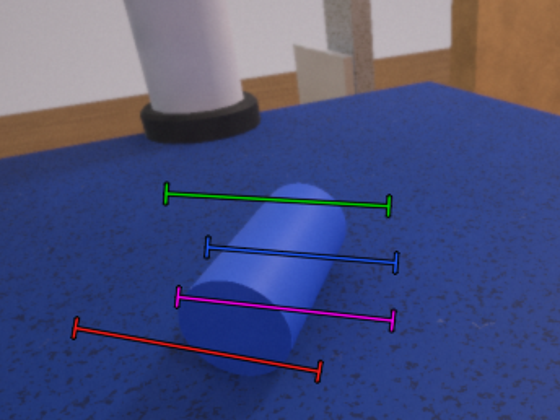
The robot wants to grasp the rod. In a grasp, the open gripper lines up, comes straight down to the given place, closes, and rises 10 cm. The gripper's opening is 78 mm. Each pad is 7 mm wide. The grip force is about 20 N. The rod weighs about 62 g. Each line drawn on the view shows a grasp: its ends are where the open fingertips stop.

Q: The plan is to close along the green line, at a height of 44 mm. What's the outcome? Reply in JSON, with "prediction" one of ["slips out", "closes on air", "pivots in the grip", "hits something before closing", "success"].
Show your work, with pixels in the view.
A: Open fingertips: (166, 193) and (388, 206)
Way in: clear.
Between the pads: nothing. They close 9 mm short of it.
Answer: {"prediction": "closes on air"}
